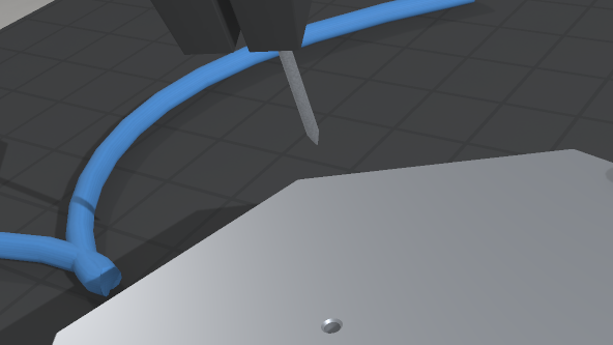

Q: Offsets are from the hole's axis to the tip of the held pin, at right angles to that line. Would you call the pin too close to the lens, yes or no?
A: No

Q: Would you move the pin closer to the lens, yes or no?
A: Yes

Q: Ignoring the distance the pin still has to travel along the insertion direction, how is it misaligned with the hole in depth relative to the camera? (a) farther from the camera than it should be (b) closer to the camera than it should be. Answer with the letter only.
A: a

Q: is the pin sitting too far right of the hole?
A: yes

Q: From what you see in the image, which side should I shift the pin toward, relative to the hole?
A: The left

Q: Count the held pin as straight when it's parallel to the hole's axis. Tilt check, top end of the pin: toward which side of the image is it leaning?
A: Left

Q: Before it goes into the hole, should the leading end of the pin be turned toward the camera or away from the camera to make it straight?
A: toward

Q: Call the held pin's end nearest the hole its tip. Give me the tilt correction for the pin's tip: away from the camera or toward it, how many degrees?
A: Toward the camera, 17°

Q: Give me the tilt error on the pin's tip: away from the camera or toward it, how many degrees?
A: Away from the camera, 17°
